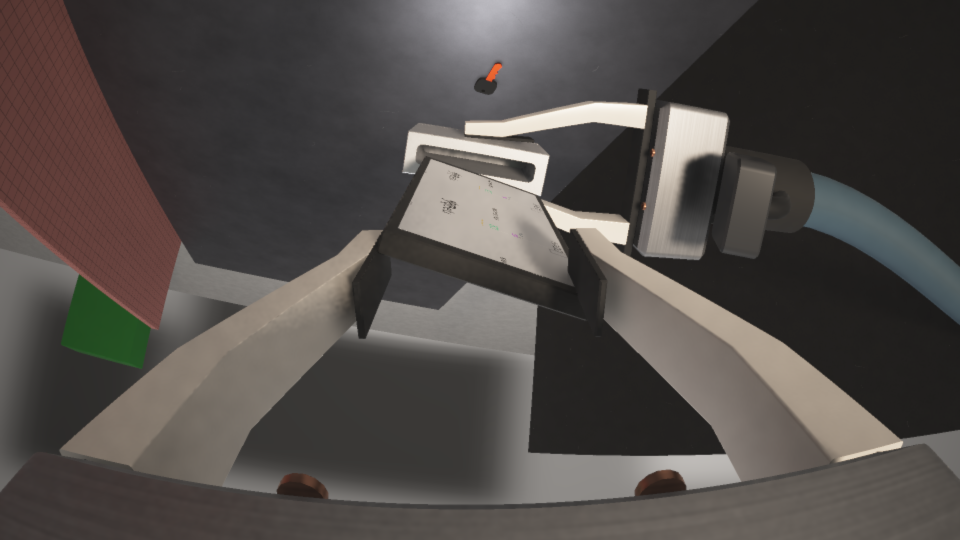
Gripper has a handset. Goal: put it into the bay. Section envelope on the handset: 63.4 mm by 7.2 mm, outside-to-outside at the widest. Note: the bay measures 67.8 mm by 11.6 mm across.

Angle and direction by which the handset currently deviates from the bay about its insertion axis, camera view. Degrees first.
10° clockwise
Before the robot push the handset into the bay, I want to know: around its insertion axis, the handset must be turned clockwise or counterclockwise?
Counterclockwise
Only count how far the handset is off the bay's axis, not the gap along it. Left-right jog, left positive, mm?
2.6 mm
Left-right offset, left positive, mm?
-2.6 mm
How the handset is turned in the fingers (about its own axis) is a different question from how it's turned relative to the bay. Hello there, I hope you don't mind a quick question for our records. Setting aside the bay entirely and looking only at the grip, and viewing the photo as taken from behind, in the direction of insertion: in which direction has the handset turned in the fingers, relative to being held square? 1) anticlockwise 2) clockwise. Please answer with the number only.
2
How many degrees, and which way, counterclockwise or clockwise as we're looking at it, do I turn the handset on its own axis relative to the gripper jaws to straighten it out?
20 degrees counterclockwise
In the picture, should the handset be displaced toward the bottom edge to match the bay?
No
